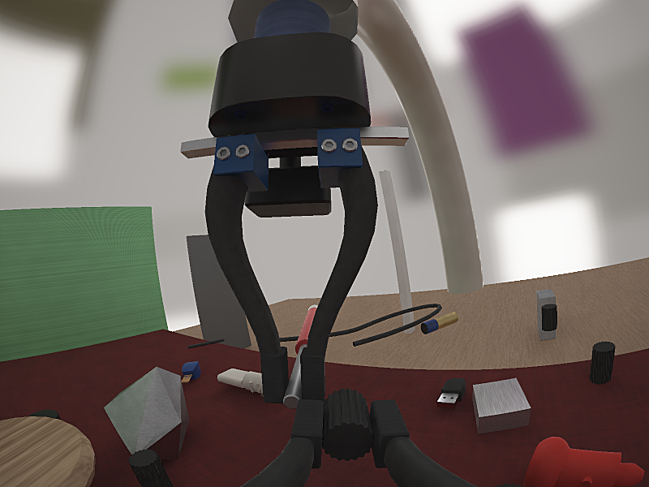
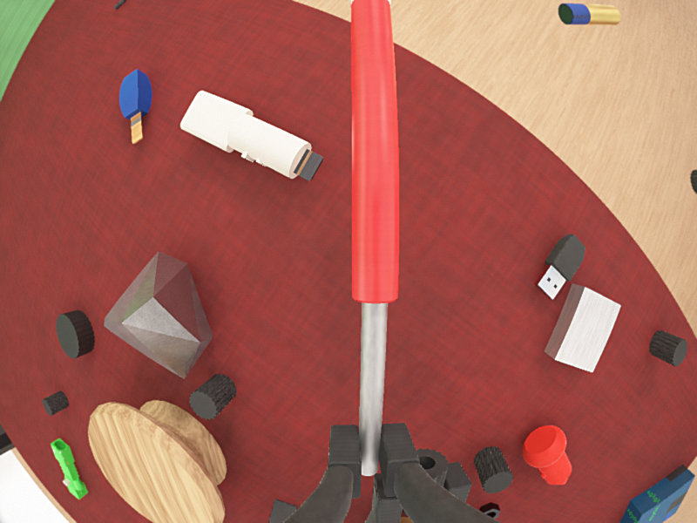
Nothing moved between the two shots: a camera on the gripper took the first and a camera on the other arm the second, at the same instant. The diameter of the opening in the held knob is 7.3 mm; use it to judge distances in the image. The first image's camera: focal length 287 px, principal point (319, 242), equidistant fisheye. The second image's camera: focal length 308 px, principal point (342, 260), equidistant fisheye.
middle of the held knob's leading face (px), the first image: (345, 406)
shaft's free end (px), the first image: (291, 402)
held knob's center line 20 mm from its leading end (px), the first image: (347, 436)
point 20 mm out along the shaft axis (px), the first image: (283, 432)
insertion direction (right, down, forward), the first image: [0.04, 0.01, 1.00]
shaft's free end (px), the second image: (367, 470)
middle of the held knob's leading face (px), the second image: (425, 462)
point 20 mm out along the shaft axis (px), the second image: (365, 504)
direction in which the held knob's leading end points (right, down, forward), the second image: [0.00, -1.00, -0.10]
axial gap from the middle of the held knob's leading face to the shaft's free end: 0.1 mm
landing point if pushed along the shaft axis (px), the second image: (425, 462)
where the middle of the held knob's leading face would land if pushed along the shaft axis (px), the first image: (345, 406)
